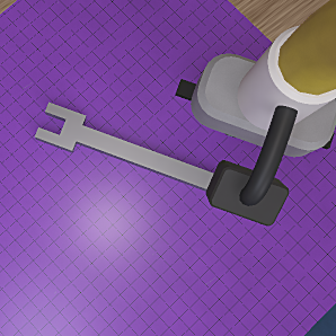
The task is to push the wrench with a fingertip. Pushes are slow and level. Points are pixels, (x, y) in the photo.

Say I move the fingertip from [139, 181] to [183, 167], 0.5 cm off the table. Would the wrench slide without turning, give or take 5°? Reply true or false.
false
